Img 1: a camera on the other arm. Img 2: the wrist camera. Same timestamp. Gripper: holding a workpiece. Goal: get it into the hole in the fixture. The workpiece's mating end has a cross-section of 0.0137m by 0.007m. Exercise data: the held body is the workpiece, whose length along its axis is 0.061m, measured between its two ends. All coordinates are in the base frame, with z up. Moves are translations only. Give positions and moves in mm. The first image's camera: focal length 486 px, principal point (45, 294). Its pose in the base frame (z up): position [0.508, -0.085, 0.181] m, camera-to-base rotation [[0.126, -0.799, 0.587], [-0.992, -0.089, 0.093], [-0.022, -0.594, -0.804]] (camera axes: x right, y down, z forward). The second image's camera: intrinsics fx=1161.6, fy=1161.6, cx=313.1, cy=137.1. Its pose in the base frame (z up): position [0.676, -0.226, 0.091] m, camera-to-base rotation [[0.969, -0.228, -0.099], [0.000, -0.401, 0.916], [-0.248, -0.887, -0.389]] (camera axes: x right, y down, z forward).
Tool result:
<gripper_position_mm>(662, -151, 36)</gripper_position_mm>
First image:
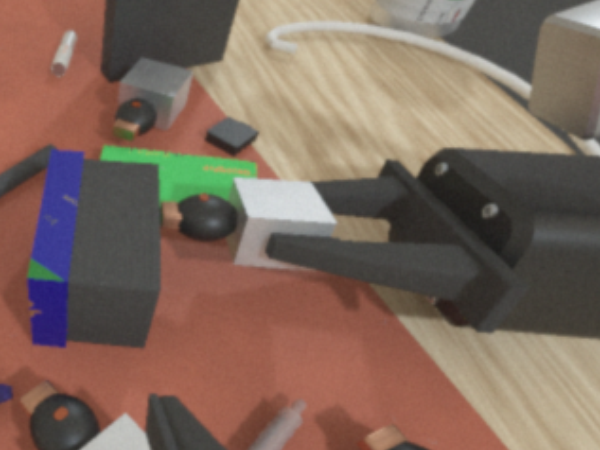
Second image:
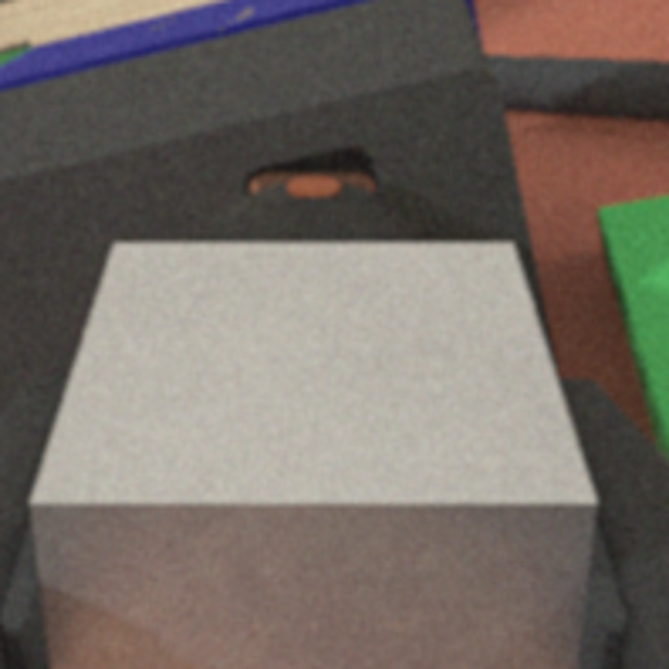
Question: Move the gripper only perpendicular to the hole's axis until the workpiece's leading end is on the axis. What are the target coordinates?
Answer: (662, -151, 36)
